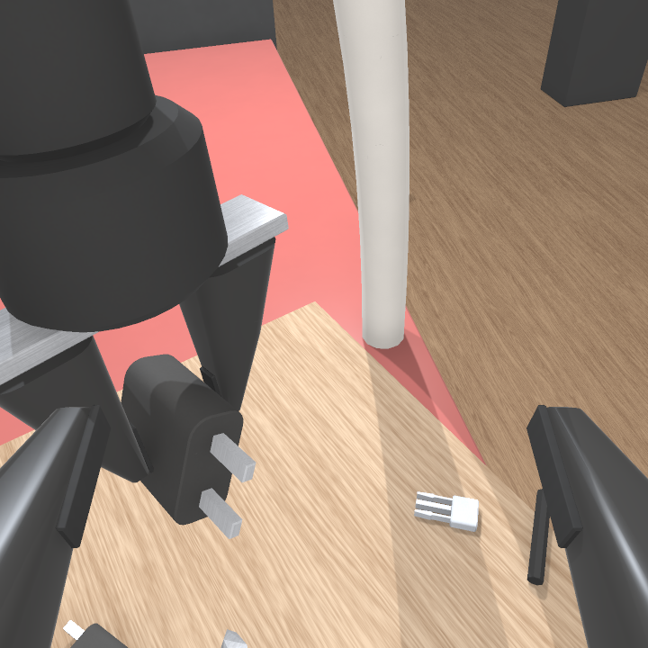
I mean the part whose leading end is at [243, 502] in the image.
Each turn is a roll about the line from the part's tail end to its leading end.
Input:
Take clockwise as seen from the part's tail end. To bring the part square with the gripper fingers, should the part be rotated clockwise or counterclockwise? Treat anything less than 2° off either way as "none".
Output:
clockwise
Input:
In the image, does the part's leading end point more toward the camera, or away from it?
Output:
toward
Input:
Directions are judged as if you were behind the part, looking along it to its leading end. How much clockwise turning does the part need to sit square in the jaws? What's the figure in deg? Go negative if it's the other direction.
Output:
27
